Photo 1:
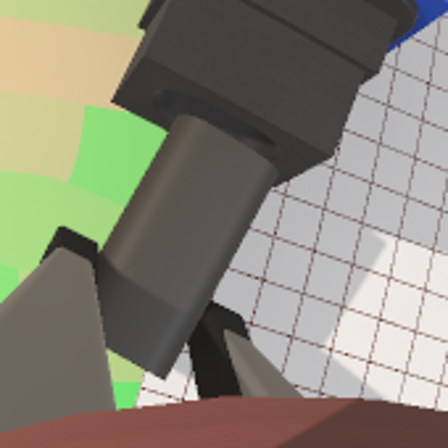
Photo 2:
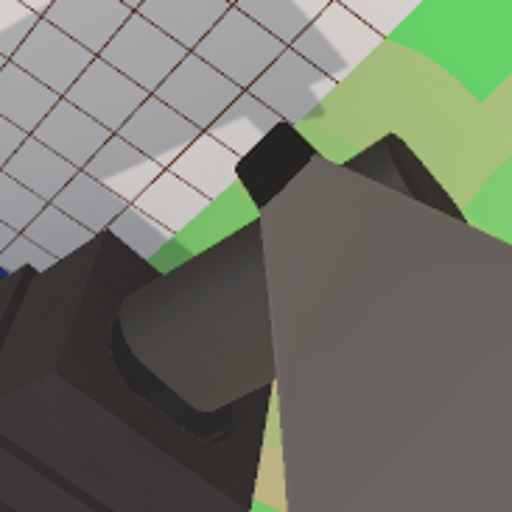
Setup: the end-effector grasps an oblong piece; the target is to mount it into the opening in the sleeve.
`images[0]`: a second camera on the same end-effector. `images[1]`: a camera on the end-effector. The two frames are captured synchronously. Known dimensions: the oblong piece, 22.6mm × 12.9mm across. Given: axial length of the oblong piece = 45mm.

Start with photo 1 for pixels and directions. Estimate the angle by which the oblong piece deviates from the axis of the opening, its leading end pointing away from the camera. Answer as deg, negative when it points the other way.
-5

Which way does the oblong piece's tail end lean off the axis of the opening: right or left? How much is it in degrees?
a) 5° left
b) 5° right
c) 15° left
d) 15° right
a

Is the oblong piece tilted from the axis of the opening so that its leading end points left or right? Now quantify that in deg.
5° right

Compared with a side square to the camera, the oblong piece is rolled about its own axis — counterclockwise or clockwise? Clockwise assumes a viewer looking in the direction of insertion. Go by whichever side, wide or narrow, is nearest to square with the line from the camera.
clockwise
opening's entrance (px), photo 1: [215, 127]
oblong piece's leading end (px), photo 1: [227, 145]
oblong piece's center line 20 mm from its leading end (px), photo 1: [177, 236]
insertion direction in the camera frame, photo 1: [0.42, -0.87, 0.24]
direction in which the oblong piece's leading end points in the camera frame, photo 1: [0.50, -0.86, 0.14]
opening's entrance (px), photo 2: [178, 369]
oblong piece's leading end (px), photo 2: [172, 353]
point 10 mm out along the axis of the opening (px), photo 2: [227, 344]
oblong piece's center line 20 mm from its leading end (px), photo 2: [283, 292]
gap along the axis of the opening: 2.3 mm
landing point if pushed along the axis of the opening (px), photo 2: [161, 358]
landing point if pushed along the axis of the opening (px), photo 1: [232, 135]
